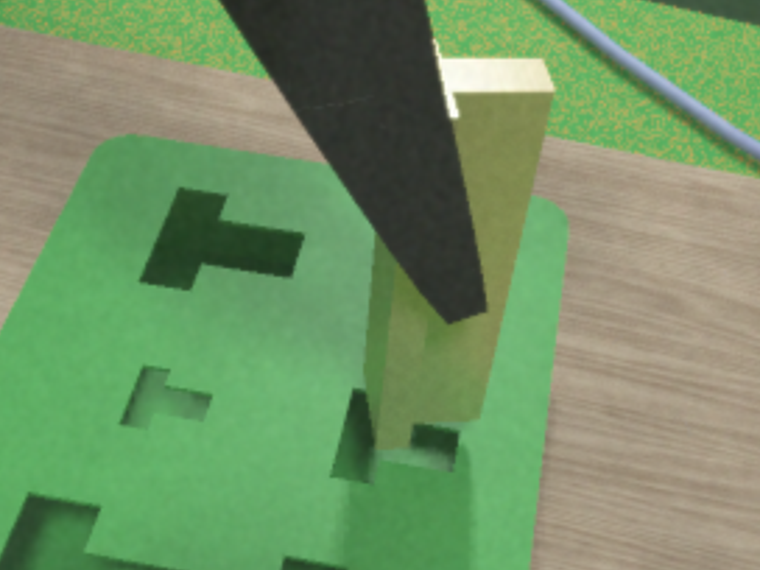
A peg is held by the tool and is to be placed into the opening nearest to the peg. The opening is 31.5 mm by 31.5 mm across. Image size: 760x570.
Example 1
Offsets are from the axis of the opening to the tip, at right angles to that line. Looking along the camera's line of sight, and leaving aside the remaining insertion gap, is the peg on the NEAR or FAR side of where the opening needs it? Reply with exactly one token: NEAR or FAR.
FAR
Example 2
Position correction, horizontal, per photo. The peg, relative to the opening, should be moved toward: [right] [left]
Left
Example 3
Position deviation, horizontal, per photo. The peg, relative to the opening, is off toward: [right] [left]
Right
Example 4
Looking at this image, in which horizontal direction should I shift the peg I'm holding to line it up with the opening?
To the left.
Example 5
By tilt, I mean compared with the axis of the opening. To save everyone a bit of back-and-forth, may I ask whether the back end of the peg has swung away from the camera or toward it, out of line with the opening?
Away
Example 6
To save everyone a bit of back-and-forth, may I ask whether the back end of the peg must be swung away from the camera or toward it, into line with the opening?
Toward
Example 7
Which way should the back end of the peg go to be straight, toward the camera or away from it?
Toward the camera, by 4°.
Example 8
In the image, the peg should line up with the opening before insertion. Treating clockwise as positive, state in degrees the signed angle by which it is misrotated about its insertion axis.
-17°
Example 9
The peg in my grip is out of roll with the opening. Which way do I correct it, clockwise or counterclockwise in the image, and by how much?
Clockwise, by 17°.
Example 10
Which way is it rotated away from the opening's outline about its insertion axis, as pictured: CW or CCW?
CCW
